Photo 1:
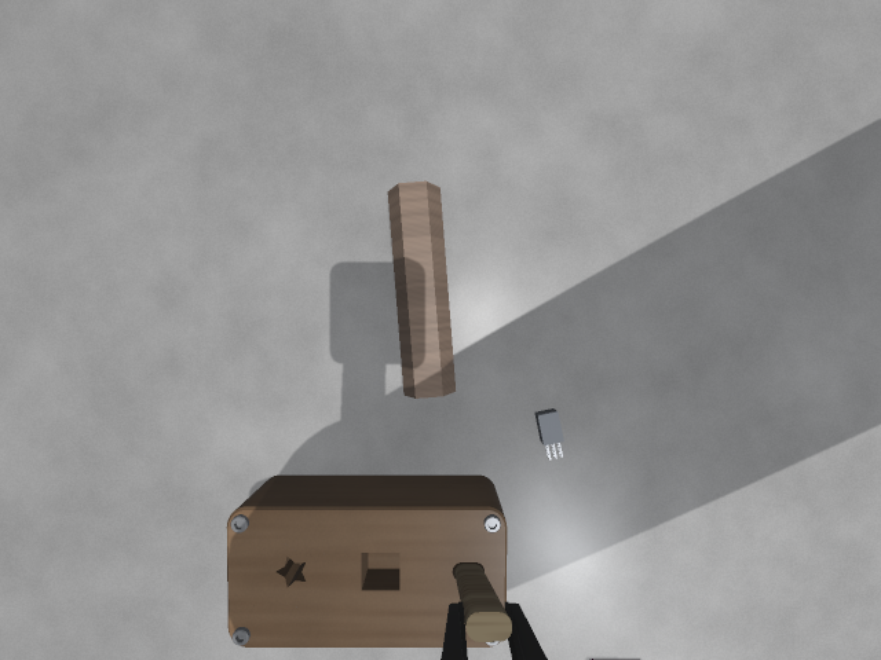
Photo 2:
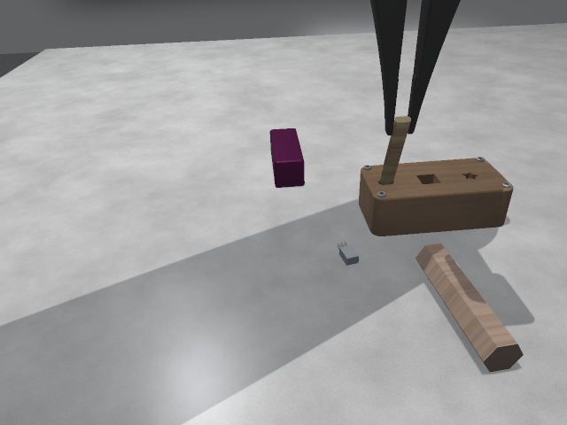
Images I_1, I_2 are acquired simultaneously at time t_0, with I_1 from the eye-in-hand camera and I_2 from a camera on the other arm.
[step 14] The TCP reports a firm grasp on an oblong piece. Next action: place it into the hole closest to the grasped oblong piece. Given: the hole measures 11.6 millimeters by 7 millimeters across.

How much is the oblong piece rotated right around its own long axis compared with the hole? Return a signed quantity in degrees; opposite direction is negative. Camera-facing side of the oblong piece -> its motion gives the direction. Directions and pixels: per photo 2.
0

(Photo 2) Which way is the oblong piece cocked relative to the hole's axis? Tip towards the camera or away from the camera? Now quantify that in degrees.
21° away

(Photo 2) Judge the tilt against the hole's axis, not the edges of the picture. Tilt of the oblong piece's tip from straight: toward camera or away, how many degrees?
Away, 21°

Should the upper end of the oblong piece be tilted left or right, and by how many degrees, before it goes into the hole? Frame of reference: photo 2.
Left, 6 degrees

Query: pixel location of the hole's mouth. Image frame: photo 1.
[468, 571]

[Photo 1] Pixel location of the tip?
[469, 572]

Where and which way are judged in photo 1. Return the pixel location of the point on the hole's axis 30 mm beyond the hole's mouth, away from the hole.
[475, 634]

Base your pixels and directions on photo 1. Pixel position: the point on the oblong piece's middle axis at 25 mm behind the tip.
[475, 589]

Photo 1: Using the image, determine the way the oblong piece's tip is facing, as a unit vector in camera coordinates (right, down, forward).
[-0.01, 0.35, 0.94]

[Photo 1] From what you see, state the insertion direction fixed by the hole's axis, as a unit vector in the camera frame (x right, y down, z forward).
[0.00, -0.03, 1.00]

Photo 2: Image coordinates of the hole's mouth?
[386, 182]

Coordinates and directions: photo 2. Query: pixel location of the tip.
[386, 181]

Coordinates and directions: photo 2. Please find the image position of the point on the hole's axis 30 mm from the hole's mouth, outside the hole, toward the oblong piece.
[389, 144]

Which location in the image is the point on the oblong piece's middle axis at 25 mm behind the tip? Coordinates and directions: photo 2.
[392, 157]

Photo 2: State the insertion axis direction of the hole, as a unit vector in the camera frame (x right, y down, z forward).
[0.04, 0.85, 0.53]

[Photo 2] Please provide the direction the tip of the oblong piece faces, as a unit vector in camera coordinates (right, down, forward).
[0.01, 0.59, 0.81]

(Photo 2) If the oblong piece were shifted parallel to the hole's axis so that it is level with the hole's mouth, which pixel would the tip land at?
[386, 182]

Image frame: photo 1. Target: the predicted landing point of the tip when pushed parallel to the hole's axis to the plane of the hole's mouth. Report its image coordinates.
[468, 570]
